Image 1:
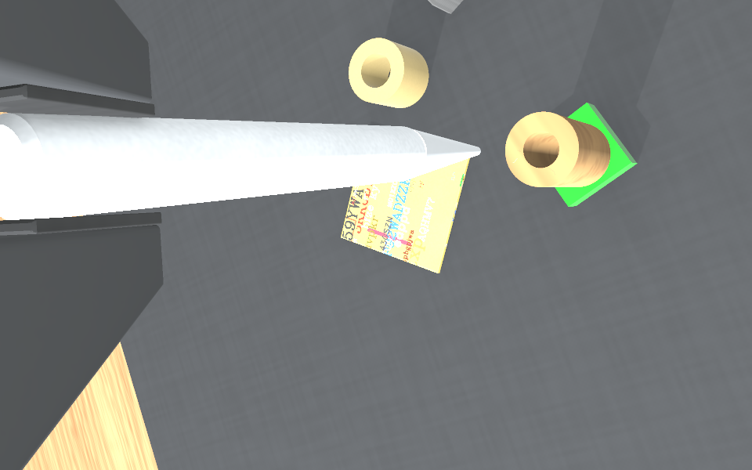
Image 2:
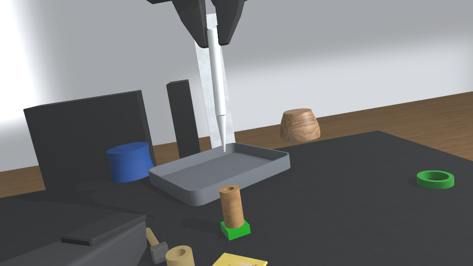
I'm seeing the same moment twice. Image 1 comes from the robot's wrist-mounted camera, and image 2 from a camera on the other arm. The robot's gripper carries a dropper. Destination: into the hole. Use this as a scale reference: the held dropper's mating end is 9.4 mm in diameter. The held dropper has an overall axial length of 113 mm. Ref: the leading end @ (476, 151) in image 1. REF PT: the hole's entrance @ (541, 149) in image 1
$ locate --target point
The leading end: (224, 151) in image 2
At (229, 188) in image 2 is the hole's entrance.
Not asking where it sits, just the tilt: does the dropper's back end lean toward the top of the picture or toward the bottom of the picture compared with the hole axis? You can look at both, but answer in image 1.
down

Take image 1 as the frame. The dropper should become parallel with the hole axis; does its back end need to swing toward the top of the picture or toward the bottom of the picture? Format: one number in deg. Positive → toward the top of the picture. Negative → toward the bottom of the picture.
3

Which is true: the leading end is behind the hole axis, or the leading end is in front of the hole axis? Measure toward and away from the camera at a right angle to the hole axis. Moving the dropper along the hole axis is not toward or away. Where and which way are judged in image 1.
behind

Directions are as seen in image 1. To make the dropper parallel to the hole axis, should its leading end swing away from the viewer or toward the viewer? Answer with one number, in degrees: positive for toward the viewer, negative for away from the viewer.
1
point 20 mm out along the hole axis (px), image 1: (516, 145)
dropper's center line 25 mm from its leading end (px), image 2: (221, 126)
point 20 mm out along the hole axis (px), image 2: (226, 169)
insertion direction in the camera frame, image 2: [0.14, 0.97, 0.21]
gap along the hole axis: 0.0394 m
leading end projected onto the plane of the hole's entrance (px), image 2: (230, 189)
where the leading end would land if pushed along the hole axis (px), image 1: (531, 157)

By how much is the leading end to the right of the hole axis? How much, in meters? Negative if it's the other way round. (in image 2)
0.0011

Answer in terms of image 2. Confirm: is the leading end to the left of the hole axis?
no

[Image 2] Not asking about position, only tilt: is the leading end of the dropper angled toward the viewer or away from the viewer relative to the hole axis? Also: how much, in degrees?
1° away

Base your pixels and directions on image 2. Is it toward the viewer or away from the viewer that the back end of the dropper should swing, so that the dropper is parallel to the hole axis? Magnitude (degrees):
1° away
